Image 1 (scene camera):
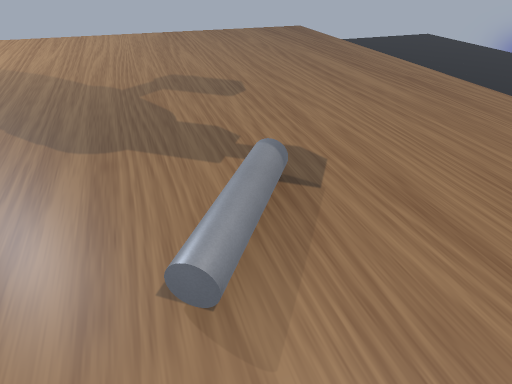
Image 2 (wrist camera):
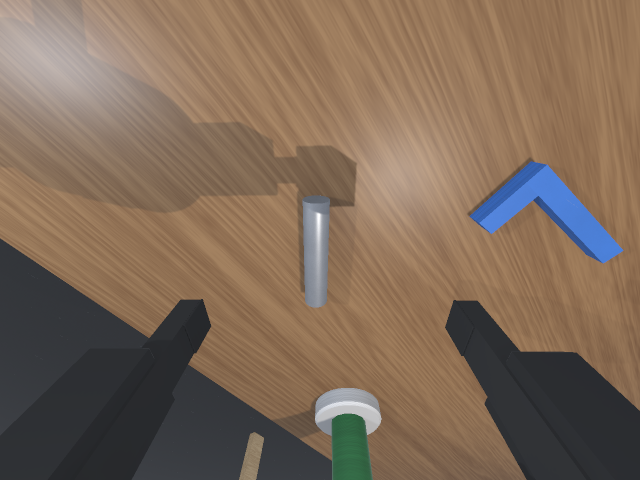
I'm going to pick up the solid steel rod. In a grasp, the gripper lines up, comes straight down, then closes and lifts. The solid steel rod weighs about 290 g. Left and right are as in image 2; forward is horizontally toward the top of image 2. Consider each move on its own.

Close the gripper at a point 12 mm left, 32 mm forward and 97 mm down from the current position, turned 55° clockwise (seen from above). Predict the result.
A finger catches its edge, and pushes it aside.

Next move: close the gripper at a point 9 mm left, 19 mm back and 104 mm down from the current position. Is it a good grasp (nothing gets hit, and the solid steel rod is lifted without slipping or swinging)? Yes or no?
Yes

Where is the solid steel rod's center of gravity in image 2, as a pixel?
(316, 255)
